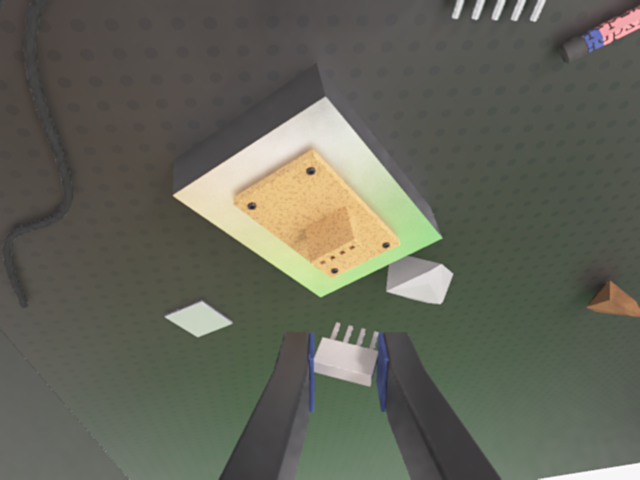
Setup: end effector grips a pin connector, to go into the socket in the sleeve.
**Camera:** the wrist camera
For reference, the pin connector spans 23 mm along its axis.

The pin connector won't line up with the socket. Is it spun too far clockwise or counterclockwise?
It's spun 33° too far clockwise.

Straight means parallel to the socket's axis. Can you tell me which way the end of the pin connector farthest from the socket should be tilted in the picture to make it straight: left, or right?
Right

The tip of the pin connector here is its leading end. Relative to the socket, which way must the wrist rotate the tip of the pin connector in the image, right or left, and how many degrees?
Left, 23 degrees

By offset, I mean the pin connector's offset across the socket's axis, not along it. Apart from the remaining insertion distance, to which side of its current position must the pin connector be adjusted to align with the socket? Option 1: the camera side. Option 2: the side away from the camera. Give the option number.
2

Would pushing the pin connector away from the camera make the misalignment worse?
No

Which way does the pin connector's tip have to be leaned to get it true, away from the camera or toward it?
Toward

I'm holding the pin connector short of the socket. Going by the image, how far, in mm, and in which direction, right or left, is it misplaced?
1.7 mm, right
